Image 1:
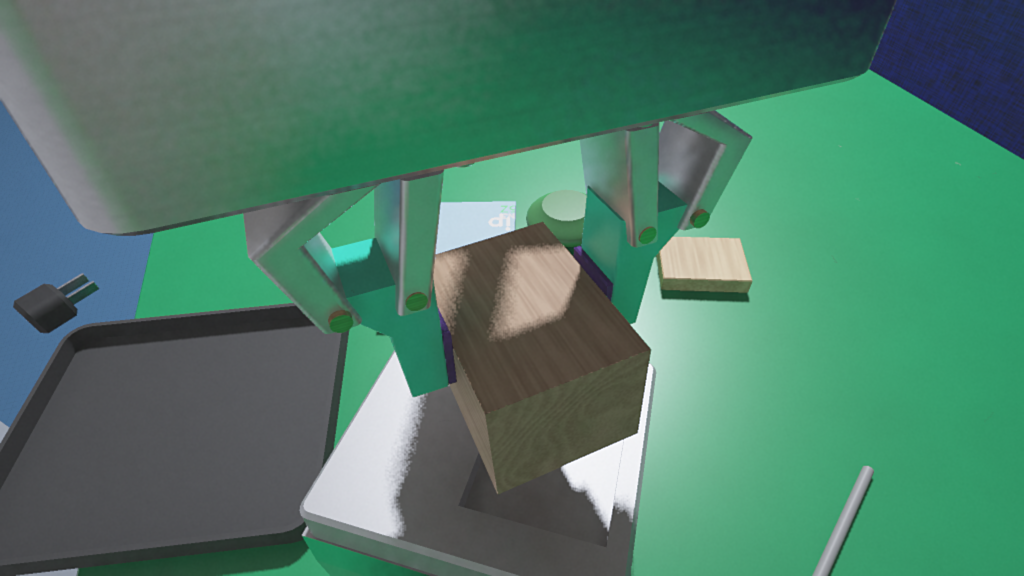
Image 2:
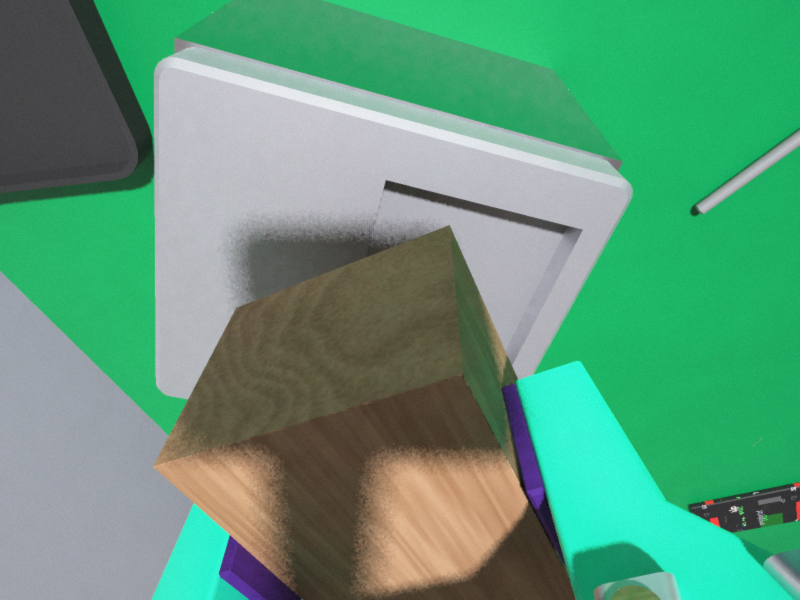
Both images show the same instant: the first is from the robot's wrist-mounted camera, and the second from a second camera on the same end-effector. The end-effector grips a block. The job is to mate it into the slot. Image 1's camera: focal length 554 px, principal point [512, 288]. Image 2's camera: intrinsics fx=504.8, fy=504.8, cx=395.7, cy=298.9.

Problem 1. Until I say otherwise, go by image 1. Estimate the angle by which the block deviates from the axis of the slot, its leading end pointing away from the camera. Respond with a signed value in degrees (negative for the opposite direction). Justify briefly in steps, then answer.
If it were straight, the block would be seen about 39° from end-on
It's seen about 38° from end-on
Its rear end leans 39 - 38 = 1° nearer to the camera, so its leading end points further from the camera
So: 1

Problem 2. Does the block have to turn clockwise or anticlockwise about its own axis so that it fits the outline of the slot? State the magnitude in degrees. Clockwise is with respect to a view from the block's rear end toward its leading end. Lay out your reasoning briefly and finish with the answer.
Across its leading end, its midline runs from [460, 409] to [586, 360]
Matched to the slot, that would run from [460, 371] to [593, 397]
So it's rolled about 40° anticlockwise
So: 40° clockwise

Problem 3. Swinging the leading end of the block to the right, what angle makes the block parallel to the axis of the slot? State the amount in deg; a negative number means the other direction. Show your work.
Leading end at [525, 384]
30 mm back along its center line: [519, 309]
If it were straight, that would be at [525, 309]
The difference has a component of 5.5 px to the left
At about 3.94 px/mm, that's 5.5 / 3.94 = 1.4 mm
Its rear end leans asin(1.4 / 30) = 3° that way, so its leading end points to the right
So: -3

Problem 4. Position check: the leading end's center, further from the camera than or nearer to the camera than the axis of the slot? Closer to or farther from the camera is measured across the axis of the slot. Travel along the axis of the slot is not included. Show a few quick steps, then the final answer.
Image 1: leading end at [525, 384], slot at [554, 438]
Image 2: leading end at [405, 383], slot at [443, 317]
Let g be the gap along the axis, d the offset away from image 1's camera, and s the offset to the right in image 1
s ≈ -9.2 mm
In image 1 it looks 14.4 mm out along the axis: 0.55 g + 0.83 d + 0.04 s = 14.4
In image 2 it looks 11.6 mm out along the axis: 0.6 g - 0.79 d + 0.15 s = 11.6
Solving: g = 24.1 mm, d = 1.8 mm
So: further

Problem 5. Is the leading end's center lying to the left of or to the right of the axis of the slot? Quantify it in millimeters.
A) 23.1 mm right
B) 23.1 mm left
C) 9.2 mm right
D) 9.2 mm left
D

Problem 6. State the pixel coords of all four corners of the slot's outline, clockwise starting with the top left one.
[515, 357], [633, 382], [606, 547], [458, 505]

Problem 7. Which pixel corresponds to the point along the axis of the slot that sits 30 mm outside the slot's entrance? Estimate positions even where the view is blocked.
[557, 376]

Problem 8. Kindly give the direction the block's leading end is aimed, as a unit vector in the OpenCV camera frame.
[0.06, 0.74, 0.67]

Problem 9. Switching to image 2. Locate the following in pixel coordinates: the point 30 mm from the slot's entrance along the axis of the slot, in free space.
[455, 413]

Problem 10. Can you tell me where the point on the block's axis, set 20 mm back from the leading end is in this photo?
[402, 471]

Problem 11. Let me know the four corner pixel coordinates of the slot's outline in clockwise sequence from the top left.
[385, 179], [583, 229], [484, 417], [330, 388]

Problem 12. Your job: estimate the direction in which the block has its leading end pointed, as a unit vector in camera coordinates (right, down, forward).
[0.05, -0.57, 0.82]

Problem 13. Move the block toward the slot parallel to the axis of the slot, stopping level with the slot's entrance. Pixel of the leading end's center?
[404, 310]

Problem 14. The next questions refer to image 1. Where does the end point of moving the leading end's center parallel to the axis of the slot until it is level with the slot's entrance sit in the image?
[525, 432]
